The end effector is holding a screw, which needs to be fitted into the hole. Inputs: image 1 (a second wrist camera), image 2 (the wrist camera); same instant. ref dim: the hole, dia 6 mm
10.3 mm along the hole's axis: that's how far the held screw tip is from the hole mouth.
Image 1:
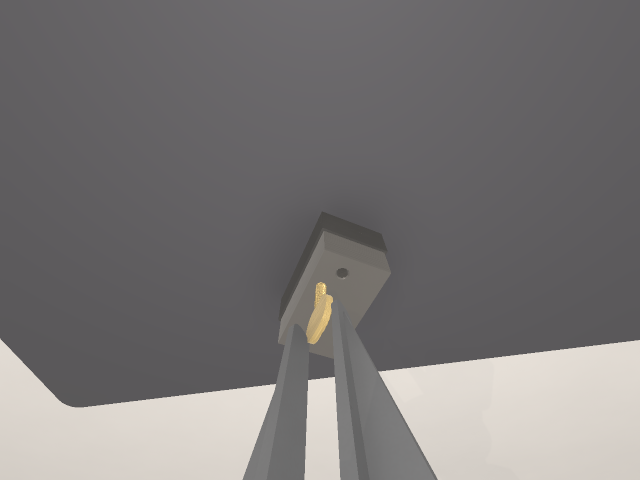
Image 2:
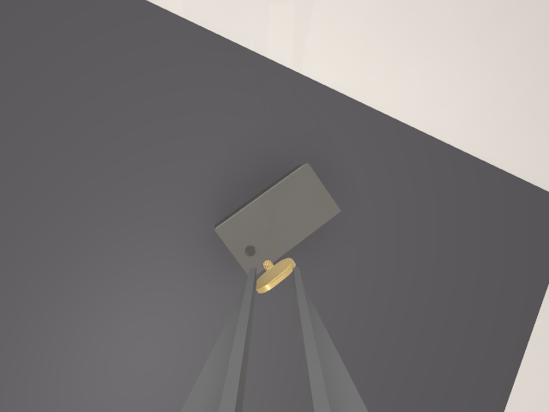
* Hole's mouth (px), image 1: (342, 273)
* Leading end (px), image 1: (321, 286)
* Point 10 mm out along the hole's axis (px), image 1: (343, 286)
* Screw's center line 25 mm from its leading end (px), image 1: (318, 326)
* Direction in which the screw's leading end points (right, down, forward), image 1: [0.04, -0.51, 0.86]
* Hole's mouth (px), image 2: (250, 250)
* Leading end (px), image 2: (267, 264)
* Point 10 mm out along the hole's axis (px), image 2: (251, 254)
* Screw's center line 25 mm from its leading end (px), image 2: (276, 277)
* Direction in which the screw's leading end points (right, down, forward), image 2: [-0.19, -0.03, 0.98]
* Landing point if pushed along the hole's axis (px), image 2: (265, 260)
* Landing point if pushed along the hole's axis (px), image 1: (320, 273)
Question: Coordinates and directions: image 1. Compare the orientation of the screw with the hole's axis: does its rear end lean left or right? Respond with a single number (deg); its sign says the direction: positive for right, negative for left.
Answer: -3
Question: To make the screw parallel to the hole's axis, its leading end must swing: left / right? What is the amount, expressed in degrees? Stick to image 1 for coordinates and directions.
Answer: Left, 3 degrees
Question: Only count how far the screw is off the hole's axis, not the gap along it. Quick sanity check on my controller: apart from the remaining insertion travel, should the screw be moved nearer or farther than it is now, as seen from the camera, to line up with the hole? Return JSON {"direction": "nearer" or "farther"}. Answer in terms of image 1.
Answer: {"direction": "farther"}
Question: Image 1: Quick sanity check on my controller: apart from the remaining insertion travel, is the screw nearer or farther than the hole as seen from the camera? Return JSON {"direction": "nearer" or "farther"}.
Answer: {"direction": "nearer"}
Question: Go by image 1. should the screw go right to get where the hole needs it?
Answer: yes
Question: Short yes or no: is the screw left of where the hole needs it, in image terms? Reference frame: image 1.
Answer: Yes
